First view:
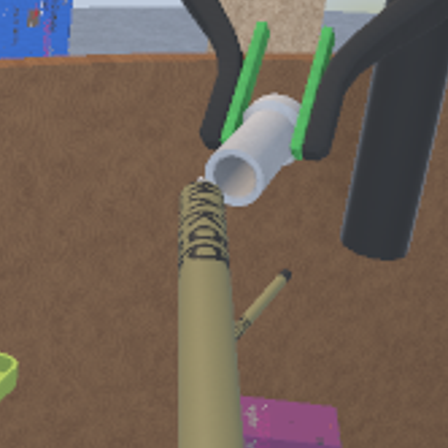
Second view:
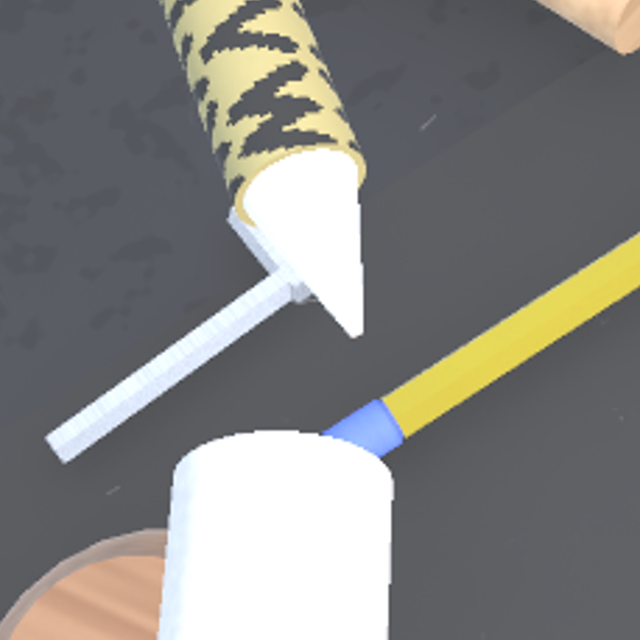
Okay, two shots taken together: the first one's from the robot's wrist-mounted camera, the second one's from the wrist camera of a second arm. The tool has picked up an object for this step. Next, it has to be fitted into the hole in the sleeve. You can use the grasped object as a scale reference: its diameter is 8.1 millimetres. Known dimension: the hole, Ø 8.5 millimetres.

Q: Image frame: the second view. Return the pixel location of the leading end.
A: (356, 332)

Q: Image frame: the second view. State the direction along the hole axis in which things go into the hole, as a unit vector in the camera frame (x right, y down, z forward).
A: [0.02, 0.78, -0.63]

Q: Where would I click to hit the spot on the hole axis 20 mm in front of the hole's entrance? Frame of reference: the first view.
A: (198, 219)

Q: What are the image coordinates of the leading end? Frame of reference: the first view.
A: (200, 178)

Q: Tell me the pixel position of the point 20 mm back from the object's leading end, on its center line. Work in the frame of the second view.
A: (252, 63)

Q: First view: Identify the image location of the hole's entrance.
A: (233, 177)

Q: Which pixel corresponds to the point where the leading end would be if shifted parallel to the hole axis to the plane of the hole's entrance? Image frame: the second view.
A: (350, 460)

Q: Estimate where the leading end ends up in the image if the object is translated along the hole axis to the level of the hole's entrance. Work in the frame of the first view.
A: (214, 163)

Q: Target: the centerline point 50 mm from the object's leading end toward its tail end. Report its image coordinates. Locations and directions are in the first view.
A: (205, 311)

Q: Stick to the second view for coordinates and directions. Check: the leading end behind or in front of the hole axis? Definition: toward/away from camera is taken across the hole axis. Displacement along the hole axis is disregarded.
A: In front

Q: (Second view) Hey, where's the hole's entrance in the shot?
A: (283, 482)

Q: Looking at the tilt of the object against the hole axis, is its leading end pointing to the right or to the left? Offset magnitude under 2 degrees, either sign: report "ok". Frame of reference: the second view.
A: Right

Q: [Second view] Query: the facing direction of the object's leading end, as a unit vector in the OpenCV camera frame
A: [0.37, 0.72, -0.58]
